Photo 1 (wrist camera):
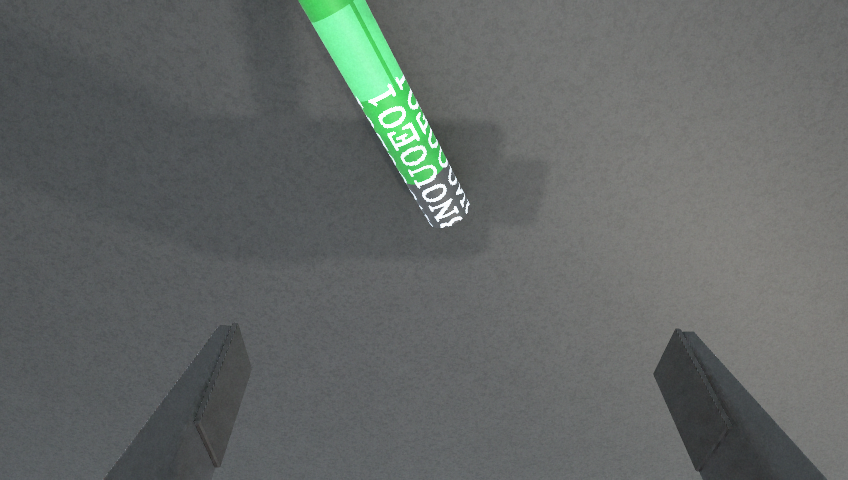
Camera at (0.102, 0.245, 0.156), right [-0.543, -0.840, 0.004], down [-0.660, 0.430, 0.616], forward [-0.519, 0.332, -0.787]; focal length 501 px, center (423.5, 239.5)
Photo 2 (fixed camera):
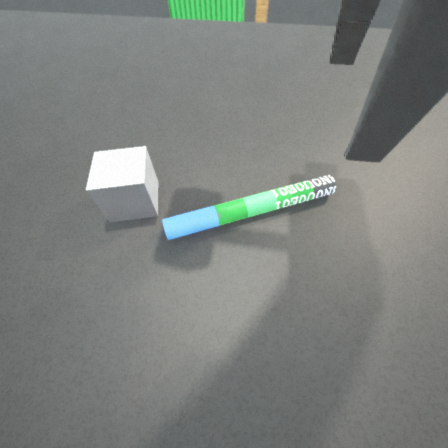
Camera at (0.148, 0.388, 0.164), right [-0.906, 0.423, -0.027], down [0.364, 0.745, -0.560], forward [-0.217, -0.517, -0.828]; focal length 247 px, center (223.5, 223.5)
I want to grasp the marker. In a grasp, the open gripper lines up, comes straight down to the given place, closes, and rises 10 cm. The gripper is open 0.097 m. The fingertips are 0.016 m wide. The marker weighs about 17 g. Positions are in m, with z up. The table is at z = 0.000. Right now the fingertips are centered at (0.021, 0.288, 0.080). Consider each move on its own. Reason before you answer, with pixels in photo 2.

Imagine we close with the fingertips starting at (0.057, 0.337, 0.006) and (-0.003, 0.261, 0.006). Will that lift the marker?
Open fingertips: (315, 249) and (317, 158)
Their height above the table: 0.006 m
Way in: clear.
The fingers overlap it by 0.011 m from their tips.
Width at the pads: 0.025 m
Once gripped, the pads press on it head-on.
Weight: about 17 g
Center of mass: (251, 206), 0.059 m horizontally from the middle of where it's gripped
The pads can hold that.
Answer: Yes

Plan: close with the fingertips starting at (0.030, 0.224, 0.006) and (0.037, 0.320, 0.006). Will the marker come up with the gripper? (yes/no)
Open fingertips: (266, 145) and (323, 221)
Their height above the table: 0.006 m
Way in: clear.
The fingers overlap it by 0.010 m from their tips.
Width at the pads: 0.018 m
Once gripped, the pads press on it head-on.
Weight: about 17 g
Center of mass: (251, 206), 0.046 m horizontally from the middle of where it's gripped
The pads can hold that.
Answer: yes

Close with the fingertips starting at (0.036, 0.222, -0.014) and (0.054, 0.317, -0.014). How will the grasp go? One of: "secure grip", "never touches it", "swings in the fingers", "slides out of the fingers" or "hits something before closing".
Open fingertips: (258, 161) and (296, 239)
Their height above the table: -0.014 m
Way in: a finger hits the table at (291, 234).
Answer: hits something before closing
